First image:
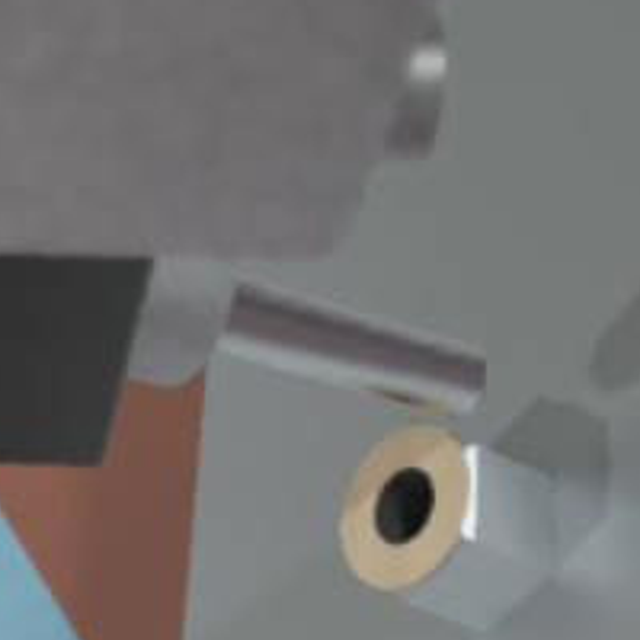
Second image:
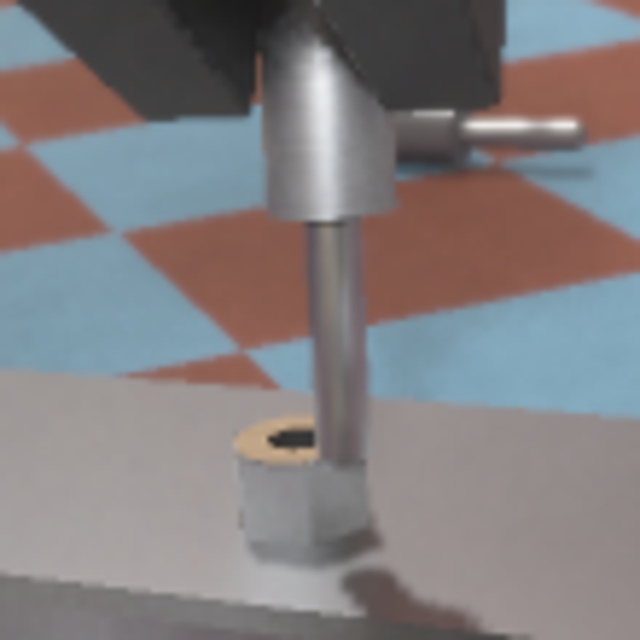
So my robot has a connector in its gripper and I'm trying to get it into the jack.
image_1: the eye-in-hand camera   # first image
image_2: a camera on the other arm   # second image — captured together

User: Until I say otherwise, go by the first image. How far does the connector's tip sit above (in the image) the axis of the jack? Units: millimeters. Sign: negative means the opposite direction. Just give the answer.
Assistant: 7
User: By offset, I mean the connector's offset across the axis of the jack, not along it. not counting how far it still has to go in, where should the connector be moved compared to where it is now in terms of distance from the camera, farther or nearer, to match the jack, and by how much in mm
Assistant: farther, 1 mm
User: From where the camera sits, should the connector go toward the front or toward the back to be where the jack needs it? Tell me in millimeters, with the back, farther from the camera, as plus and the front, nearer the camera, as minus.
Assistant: +1 mm
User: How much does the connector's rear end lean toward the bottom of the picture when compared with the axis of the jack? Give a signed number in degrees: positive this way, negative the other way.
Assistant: 6
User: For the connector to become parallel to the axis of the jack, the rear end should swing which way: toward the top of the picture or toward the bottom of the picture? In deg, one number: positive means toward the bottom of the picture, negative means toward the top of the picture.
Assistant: -6
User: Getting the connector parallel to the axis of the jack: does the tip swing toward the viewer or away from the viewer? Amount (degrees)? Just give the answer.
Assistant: 6 degrees away
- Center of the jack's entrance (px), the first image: (404, 506)
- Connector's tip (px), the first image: (471, 384)
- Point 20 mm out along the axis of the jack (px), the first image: (122, 392)
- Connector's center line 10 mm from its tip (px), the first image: (316, 339)
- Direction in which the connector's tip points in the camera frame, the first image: [0.91, 0.24, 0.33]
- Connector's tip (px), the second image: (344, 464)
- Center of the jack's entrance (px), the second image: (297, 438)
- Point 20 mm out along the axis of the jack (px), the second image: (274, 174)
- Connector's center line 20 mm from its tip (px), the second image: (330, 182)
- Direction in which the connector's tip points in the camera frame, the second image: [0.07, 0.96, 0.28]
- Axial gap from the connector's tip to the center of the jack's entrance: 0 mm
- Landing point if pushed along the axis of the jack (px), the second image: (345, 469)
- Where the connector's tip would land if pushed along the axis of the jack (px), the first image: (476, 386)
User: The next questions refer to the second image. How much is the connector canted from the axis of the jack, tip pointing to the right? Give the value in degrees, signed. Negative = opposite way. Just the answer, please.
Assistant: -2
